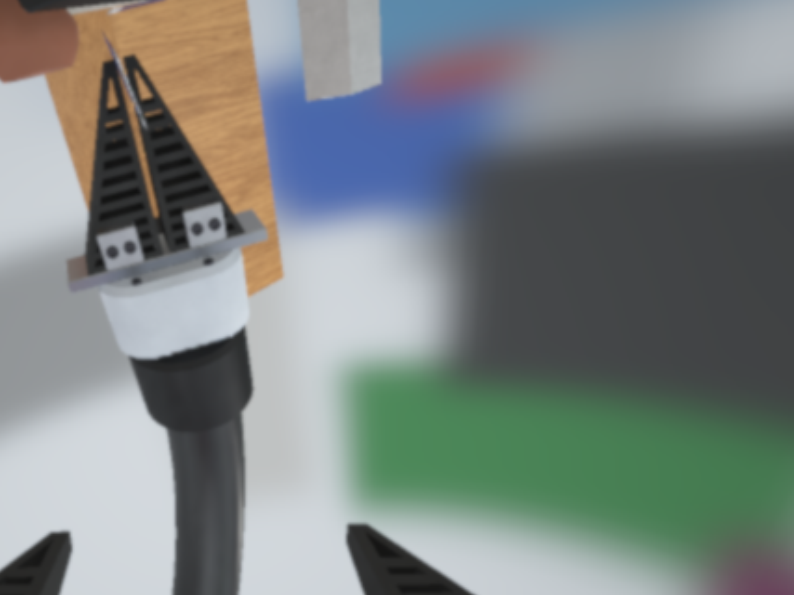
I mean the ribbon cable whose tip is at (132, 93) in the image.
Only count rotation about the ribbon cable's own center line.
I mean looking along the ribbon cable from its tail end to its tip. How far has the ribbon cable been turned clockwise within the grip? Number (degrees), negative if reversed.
11
